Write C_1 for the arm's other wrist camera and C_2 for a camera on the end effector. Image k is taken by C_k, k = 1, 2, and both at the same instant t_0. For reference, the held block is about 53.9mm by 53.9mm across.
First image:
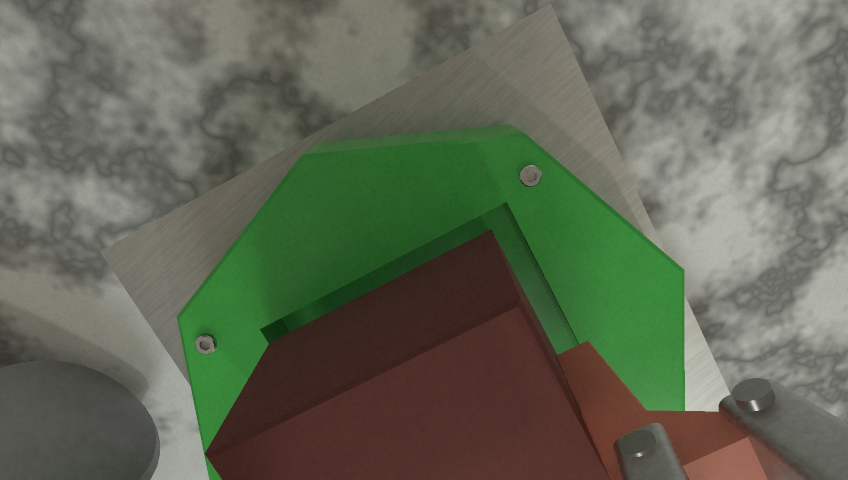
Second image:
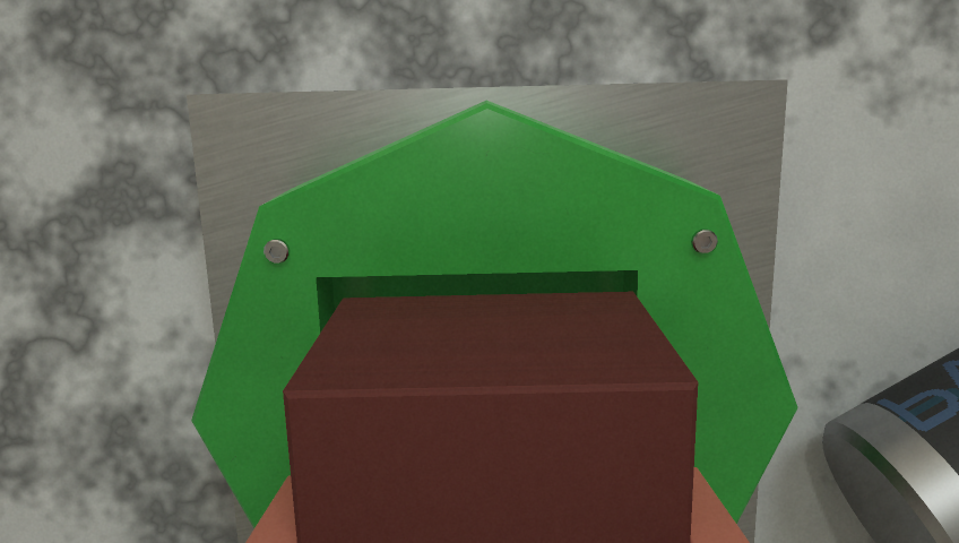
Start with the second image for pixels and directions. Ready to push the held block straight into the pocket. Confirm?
Yes. It's lined up and straight, so push it straight in.
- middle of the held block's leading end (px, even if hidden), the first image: [437, 388]
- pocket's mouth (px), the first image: [445, 381]
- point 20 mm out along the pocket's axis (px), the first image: [448, 427]
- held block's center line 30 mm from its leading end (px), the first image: [439, 464]
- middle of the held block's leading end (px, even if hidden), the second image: [490, 426]
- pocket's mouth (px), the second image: [480, 422]
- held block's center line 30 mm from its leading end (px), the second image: [492, 509]
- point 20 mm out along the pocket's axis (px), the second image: [480, 472]
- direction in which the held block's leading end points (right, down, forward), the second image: [0.00, -0.25, 0.97]
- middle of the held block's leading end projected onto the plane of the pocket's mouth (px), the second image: [490, 422]
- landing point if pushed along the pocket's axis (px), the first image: [437, 385]
